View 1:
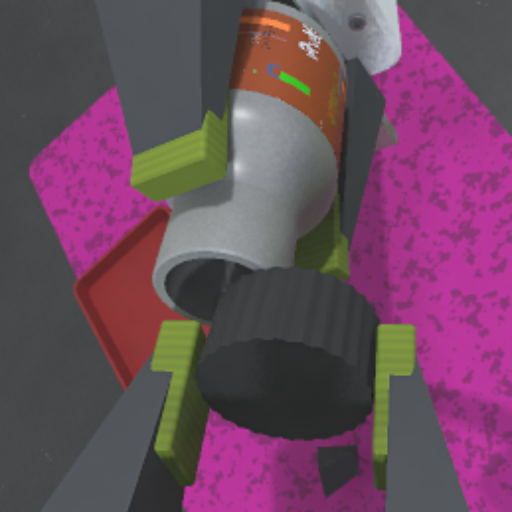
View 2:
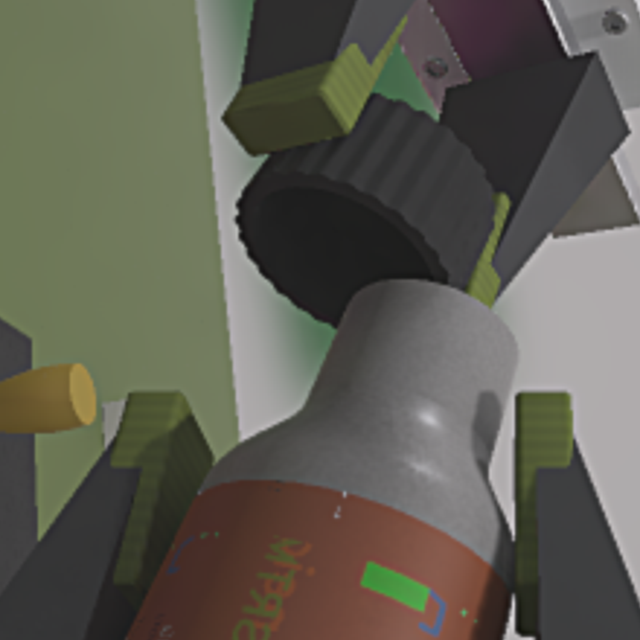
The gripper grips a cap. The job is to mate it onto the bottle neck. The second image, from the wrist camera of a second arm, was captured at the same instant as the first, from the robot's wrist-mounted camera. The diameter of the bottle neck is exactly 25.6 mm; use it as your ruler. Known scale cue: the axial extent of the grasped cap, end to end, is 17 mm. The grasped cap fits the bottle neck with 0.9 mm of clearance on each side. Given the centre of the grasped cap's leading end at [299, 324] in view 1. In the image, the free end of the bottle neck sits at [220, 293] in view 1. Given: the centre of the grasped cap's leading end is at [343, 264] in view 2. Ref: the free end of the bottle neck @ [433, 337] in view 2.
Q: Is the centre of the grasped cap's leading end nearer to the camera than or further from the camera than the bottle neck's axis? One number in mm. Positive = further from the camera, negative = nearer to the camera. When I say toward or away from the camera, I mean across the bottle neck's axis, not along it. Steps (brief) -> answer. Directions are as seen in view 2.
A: View 2: leading end at [343, 264], bottle neck at [433, 337]
View 1: leading end at [299, 324], bottle neck at [220, 293]
Let g be the gap along the axis, d the offset away from view 2's camera, and s the offset to the right in view 2
s ≈ -15.4 mm
In view 2 it looks 5.3 mm out along the axis: 0.82 g - 0.58 d - 0.04 s = 5.3
In view 1 it looks 2.8 mm out along the axis: 0.81 g + 0.52 d - 0.26 s = 2.8
Solving: g = 1.9 mm, d = -5.3 mm
=> -5.3

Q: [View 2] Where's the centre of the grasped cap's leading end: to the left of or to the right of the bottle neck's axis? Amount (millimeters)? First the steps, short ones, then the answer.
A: Leading end at [343, 264], bottle neck at [433, 337]
Gap along the axis ≈ 1.9 mm
Pushed straight on, it lands at [338, 274]
Its miss has a component of 111.3 px to the left
Scale that way ≈ 7.24 px/mm
Offset = 111.3 / 7.24 = 15.4 mm
=> Left, 15.4 mm

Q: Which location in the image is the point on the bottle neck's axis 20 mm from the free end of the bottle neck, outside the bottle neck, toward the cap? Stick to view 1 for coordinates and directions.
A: [200, 384]

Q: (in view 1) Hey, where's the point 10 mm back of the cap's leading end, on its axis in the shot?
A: [291, 364]

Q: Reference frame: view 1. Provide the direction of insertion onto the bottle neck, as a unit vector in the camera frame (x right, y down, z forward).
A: [0.01, -0.81, 0.59]

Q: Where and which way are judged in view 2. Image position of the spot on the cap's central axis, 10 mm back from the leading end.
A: [373, 215]

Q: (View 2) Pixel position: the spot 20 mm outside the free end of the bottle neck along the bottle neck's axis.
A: [468, 238]

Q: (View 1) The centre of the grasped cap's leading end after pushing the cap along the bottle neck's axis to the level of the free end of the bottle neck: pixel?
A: [300, 316]

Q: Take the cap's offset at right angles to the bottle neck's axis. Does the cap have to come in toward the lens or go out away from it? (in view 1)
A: in
